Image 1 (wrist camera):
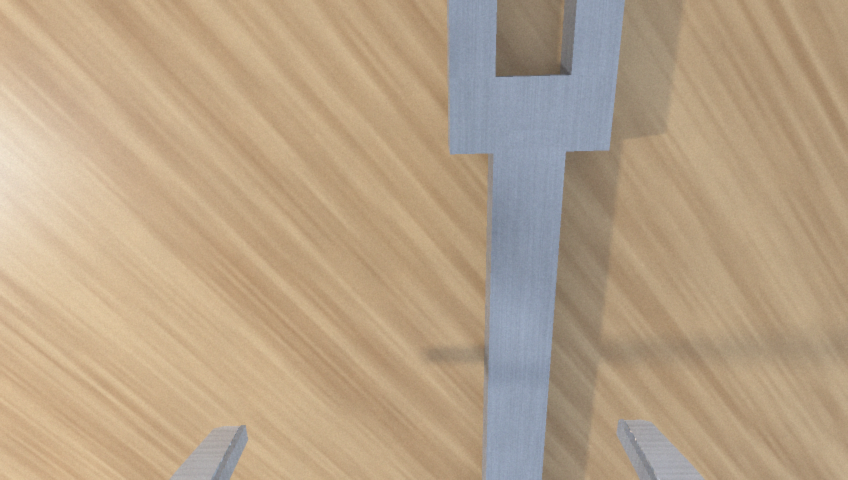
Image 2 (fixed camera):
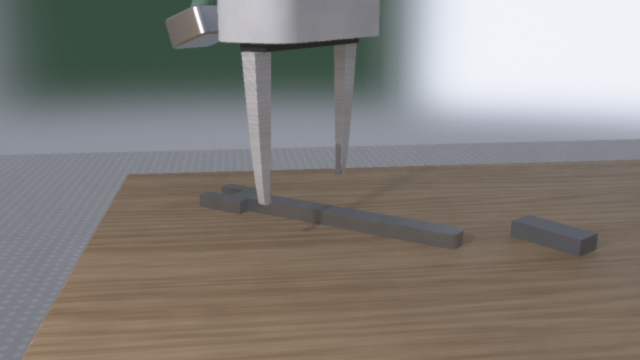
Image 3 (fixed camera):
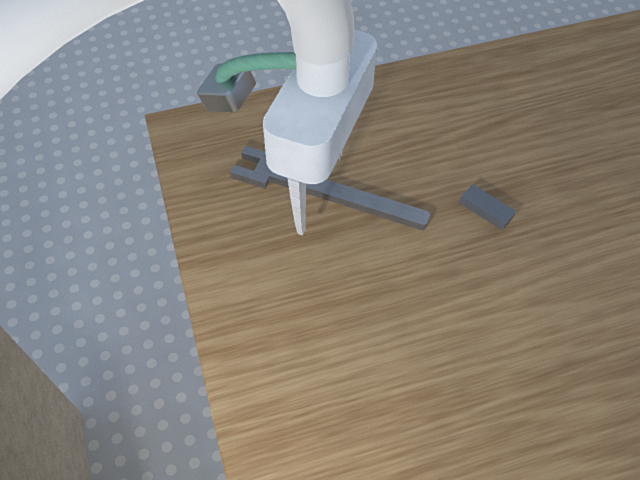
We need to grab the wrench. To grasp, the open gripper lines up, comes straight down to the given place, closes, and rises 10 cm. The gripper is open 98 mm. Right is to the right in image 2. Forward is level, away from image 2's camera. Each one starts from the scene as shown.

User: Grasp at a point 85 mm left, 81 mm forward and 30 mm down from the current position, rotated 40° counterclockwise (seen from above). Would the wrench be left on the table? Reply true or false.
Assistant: true

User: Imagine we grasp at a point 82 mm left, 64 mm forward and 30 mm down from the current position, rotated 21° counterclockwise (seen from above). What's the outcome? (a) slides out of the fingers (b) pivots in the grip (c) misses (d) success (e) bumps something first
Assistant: b

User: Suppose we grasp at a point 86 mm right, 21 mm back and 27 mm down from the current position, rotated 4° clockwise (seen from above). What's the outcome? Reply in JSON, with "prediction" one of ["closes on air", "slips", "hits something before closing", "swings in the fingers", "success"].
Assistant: {"prediction": "swings in the fingers"}

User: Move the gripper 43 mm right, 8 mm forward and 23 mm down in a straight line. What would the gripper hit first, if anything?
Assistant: Nothing

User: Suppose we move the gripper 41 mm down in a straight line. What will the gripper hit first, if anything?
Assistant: The table

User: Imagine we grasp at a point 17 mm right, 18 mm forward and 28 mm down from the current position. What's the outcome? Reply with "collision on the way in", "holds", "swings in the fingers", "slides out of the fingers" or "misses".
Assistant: holds

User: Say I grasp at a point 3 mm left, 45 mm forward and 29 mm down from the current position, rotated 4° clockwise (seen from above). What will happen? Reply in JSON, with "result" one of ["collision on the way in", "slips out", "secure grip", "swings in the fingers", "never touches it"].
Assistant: {"result": "secure grip"}

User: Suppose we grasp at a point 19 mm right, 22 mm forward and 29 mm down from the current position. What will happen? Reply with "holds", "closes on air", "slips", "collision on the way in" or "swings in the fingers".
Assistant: holds

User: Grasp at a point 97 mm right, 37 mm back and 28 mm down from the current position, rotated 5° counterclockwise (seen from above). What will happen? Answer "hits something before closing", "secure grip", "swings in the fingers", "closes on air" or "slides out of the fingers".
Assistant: swings in the fingers
